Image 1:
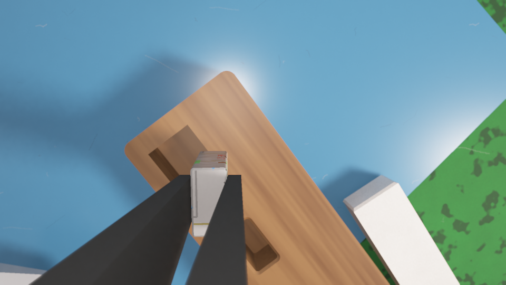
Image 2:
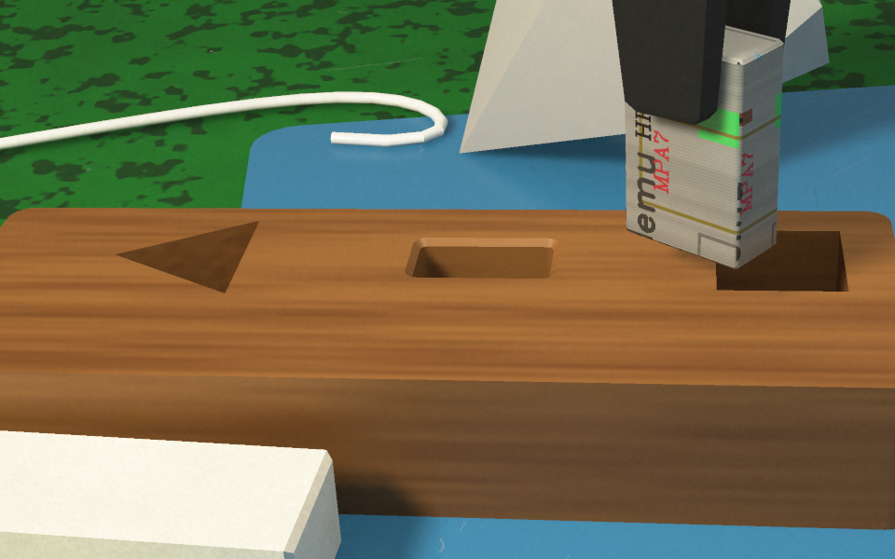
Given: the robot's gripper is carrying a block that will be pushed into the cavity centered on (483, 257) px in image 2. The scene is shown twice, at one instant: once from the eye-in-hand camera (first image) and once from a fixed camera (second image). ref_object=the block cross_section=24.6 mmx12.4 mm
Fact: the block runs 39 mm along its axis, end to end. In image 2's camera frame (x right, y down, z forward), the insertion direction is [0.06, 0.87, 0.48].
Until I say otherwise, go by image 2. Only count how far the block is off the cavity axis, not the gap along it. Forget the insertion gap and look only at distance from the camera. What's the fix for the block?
Move it away from the camera.

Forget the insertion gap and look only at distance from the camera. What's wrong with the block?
Too close to the camera.

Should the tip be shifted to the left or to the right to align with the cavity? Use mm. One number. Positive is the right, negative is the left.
-39.4

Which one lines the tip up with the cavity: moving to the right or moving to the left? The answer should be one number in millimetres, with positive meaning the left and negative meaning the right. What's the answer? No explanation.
+39.4

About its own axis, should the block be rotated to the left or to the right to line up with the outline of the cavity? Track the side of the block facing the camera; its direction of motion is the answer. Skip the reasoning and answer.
right
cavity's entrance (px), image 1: (252,246)
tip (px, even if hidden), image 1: (213,177)
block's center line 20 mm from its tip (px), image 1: (211,189)
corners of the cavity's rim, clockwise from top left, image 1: (226,234), (247,218), (278,257), (257,273)
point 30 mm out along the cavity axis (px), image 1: (257,276)
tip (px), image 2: (700,238)
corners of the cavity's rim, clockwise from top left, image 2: (420,240), (554,241), (548,275), (410,274)
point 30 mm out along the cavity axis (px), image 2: (475,109)
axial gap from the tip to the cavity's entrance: 8.1 mm
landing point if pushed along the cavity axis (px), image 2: (699,278)
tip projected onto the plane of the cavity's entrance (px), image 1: (214,173)
